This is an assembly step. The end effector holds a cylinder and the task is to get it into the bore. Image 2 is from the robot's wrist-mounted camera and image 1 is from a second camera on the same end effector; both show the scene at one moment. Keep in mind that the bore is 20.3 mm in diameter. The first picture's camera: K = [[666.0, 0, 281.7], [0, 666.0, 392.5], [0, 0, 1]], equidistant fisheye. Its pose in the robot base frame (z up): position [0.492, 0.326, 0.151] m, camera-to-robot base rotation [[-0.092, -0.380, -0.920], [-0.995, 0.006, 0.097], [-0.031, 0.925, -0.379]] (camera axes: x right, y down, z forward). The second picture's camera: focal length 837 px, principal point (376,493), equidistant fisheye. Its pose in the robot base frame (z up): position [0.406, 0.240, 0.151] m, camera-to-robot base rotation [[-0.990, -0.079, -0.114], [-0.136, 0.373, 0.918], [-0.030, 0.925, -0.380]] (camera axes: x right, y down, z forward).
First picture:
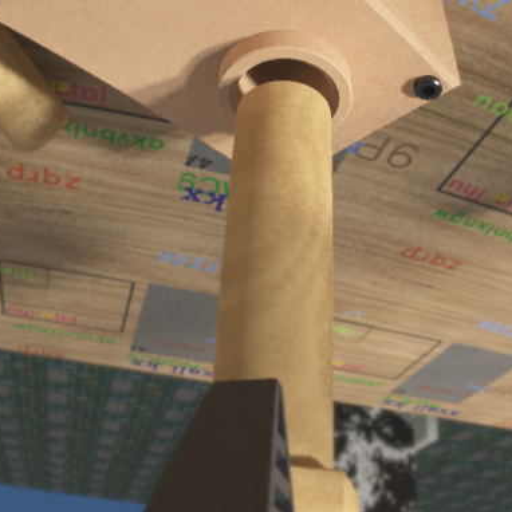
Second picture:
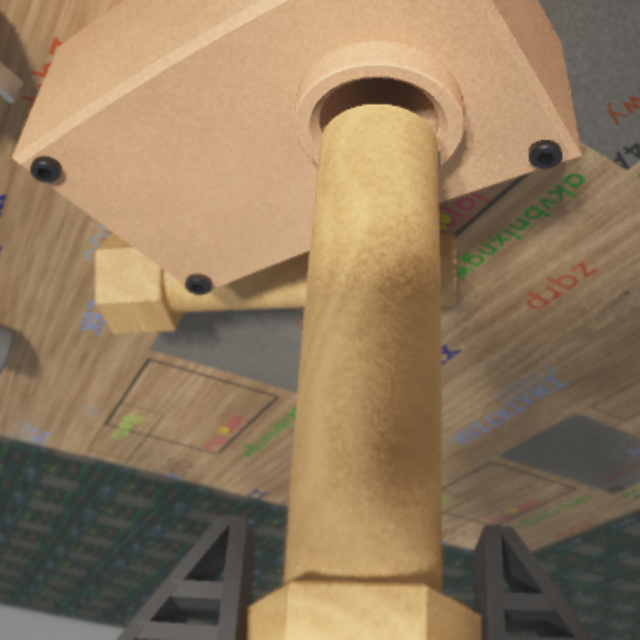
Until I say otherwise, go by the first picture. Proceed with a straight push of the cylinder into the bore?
Yes. It's lined up and straight, so slide it straight in.
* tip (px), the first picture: (283,115)
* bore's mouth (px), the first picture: (283,99)
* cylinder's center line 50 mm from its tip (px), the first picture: (274,326)
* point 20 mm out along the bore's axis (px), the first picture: (280,168)
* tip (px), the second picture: (378,147)
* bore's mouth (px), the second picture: (378,128)
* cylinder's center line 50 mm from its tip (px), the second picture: (369,411)
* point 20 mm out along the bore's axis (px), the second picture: (374,214)
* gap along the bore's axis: 4.7 mm
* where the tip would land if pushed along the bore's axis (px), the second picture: (379,128)
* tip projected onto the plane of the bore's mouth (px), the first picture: (284,100)
